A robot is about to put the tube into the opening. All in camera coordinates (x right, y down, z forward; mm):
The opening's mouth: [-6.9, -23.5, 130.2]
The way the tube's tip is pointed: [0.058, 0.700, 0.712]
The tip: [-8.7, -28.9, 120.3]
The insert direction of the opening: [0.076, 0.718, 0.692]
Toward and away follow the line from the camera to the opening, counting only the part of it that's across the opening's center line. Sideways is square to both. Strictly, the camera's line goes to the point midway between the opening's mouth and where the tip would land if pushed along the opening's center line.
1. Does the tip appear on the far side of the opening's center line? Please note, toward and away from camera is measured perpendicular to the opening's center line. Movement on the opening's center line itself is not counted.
No
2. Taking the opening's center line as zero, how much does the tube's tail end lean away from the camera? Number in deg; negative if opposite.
-1.7
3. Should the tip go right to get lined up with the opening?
Yes
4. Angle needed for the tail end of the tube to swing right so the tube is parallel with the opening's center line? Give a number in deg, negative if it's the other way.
-0.8
